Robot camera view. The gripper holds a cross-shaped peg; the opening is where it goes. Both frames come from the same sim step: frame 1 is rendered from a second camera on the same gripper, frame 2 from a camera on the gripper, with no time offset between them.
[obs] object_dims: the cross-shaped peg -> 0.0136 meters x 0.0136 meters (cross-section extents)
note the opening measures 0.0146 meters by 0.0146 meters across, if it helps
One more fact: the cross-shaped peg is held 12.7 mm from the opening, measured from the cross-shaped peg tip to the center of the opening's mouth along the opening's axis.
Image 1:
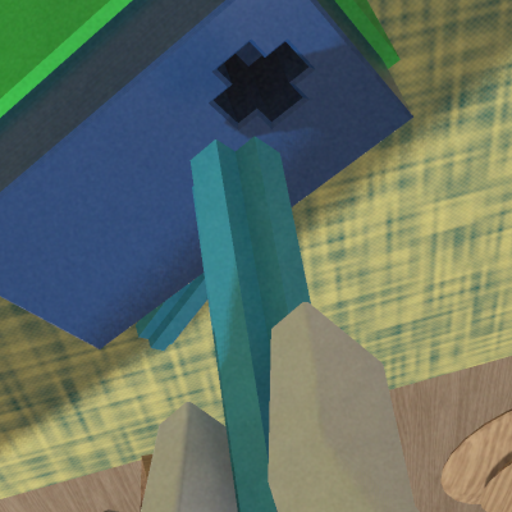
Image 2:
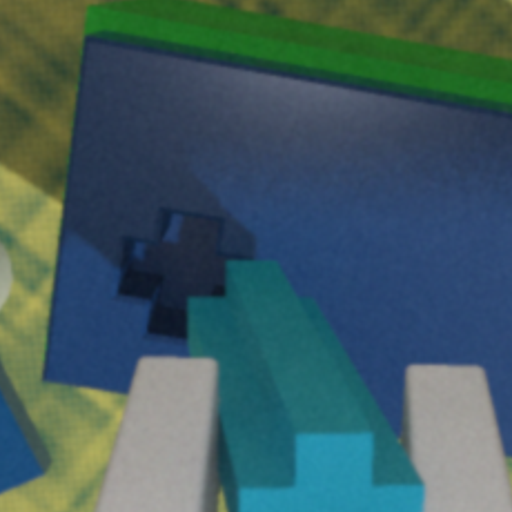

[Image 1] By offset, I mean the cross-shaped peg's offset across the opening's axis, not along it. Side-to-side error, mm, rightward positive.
-8.5 mm
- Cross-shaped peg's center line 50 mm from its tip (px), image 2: (312, 474)
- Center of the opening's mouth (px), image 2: (182, 278)
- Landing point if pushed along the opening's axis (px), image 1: (216, 117)
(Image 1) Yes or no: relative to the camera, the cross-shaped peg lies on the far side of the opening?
Yes
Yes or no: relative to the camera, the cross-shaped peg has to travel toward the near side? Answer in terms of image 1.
Yes
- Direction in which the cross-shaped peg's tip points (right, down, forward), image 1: [-0.17, -0.85, 0.50]
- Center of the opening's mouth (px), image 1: (262, 86)
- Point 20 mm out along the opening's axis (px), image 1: (296, 169)
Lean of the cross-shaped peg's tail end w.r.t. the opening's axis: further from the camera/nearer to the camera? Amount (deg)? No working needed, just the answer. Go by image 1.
Further, 3 degrees
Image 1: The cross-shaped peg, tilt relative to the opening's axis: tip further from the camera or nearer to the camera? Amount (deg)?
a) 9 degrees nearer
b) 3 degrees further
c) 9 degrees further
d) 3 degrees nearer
d
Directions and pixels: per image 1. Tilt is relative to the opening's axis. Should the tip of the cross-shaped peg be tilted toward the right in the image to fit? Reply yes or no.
no
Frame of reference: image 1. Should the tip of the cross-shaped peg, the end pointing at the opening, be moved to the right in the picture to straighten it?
No
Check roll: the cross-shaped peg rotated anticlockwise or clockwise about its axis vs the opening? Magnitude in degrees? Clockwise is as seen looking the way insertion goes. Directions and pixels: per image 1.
Anticlockwise, 8 degrees
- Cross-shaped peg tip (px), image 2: (250, 321)
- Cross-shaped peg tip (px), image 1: (235, 170)
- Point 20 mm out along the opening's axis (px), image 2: (165, 316)
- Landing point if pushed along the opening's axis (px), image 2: (255, 297)
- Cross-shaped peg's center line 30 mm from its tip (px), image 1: (263, 331)
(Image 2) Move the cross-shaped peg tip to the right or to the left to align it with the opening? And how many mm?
Left, 8.5 mm
